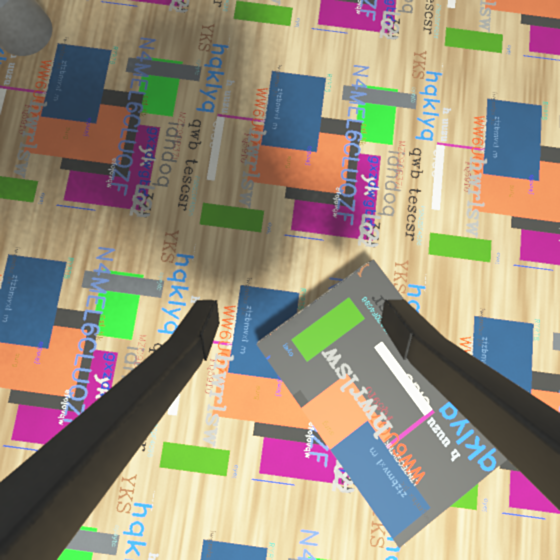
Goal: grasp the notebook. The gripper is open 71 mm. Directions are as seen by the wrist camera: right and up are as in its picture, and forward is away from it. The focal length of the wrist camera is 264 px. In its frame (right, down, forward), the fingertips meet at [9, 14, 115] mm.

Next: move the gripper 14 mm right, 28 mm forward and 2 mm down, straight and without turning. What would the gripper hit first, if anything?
Nothing
